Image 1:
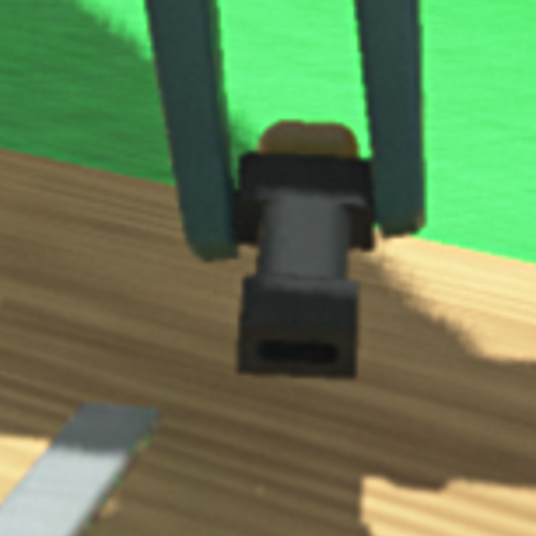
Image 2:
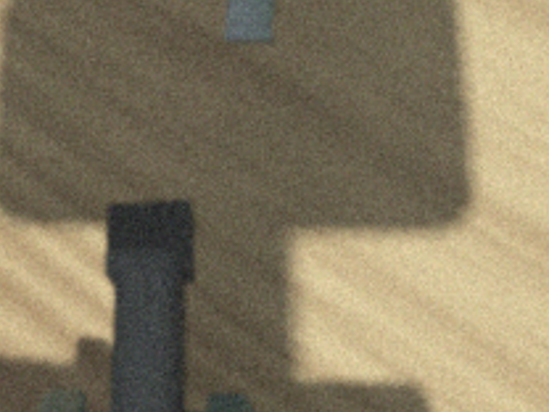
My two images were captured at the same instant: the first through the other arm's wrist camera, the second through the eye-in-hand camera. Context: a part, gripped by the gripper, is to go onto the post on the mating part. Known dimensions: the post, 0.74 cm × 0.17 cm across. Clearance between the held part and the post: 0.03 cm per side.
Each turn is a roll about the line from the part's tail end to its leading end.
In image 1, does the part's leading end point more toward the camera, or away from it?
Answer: toward

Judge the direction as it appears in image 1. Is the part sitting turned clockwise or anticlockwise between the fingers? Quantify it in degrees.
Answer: 11° clockwise

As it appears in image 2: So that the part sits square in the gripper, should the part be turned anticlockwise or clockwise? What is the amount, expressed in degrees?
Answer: 11° clockwise

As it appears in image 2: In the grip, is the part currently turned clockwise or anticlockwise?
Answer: anticlockwise
